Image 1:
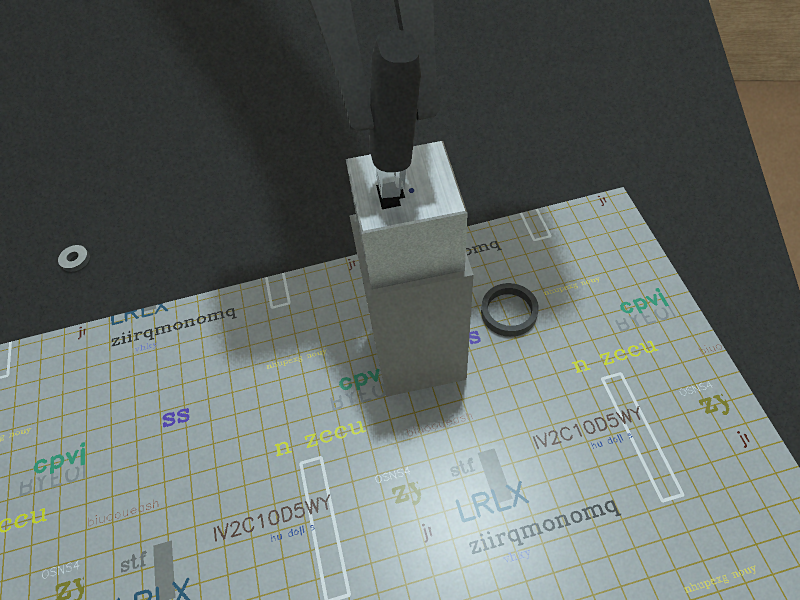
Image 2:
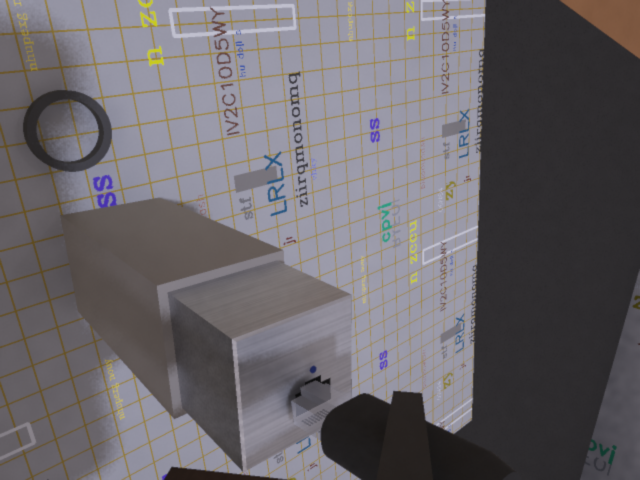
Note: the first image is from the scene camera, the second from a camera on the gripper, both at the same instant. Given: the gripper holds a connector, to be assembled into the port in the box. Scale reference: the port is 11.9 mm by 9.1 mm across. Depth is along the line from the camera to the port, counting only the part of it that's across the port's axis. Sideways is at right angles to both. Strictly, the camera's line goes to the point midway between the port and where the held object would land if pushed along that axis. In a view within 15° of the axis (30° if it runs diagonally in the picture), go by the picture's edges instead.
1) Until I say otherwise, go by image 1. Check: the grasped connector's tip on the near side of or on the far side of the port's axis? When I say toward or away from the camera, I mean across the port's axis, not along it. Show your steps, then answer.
Image 1: leading end at [387, 185], port at [388, 195]
Image 2: leading end at [309, 402], port at [313, 396]
Let g be the gap along the axis, d the offset away from image 1's camera, and s the offset to the right in image 1
s ≈ 0.1 mm
In image 1 it looks 3.3 mm out along the axis: 0.67 g + 0.74 d = 3.3
In image 2 it looks 0.1 mm out along the axis: 0.76 g - 0.48 d - 0.45 s = 0.1
Solving: g = 1.9 mm, d = 2.7 mm
Final answer: Far side
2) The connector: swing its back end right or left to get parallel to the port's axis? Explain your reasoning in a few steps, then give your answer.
Leading end at [387, 185]
50 mm back along its center line: [396, 63]
If it were straight, that would be at [373, 65]
The difference has a component of 22.5 px right
At about 3.47 px/mm, that's 22.5 / 3.47 = 6.5 mm
Its back end leans asin(6.5 / 50) = 7° that way, so its leading end points left
Final answer: Left
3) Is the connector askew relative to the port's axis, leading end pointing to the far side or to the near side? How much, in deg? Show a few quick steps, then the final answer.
If it were straight, the connector would be seen about 43° from end-on
It's seen about 44° from end-on
Its back end leans 44 - 43 = 1° to the far side, so its leading end points to the near side
Final answer: Near side, 1 degree
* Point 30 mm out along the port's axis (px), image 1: [380, 130]
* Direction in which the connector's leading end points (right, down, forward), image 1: [-0.07, 0.55, 0.83]
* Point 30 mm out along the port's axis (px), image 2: [396, 457]
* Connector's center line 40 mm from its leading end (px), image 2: [430, 470]
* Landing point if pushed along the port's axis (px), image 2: [305, 399]
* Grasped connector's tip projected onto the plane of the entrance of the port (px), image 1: [388, 189]
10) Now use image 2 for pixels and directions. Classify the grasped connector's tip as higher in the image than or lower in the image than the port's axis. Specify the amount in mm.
Lower, 1.8 mm
